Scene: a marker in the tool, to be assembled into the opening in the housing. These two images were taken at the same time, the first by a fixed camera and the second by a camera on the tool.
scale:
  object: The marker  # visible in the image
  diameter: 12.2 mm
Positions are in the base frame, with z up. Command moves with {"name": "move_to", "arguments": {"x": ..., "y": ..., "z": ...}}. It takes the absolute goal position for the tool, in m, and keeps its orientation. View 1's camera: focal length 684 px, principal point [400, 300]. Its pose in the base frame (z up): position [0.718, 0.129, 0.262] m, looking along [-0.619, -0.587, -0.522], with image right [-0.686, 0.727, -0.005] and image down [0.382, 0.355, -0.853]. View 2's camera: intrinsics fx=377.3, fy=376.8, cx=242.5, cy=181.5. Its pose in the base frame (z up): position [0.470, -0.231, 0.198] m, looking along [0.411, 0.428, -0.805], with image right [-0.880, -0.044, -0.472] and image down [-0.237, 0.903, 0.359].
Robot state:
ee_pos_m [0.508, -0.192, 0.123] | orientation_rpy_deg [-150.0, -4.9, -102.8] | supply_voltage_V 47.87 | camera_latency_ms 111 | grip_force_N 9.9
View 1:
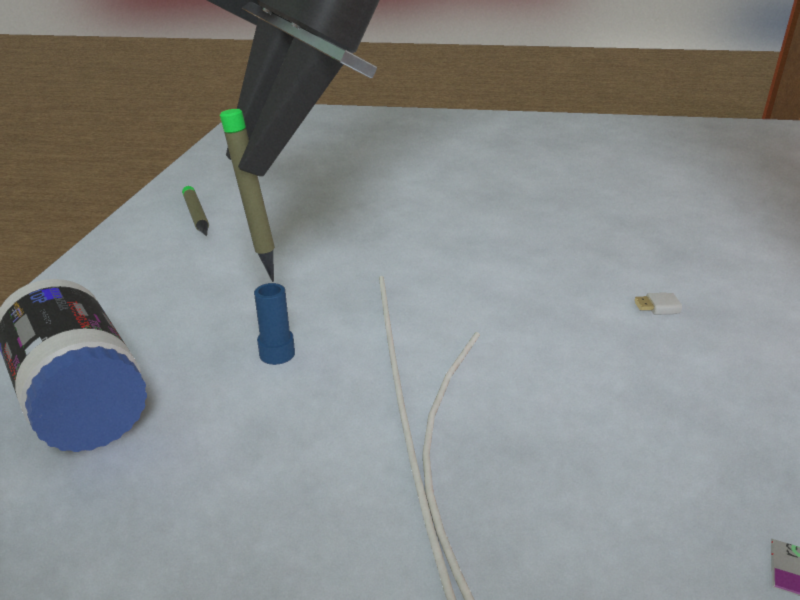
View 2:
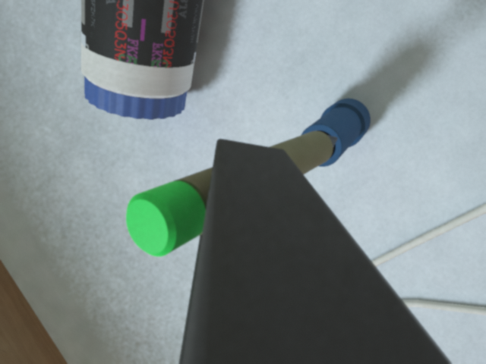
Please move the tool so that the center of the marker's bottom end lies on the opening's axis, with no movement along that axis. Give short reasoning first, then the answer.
Now at [0.508, -0.192, 0.123]
Move by [0.007, 0.005, 0.000]
x: 0.508 + 0.007 = 0.515
y: -0.192 + 0.005 = -0.187
z: 0.123 + 0.000 = 0.123
Final answer: {"name": "move_to", "arguments": {"x": 0.515, "y": -0.187, "z": 0.123}}
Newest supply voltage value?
47.87 V
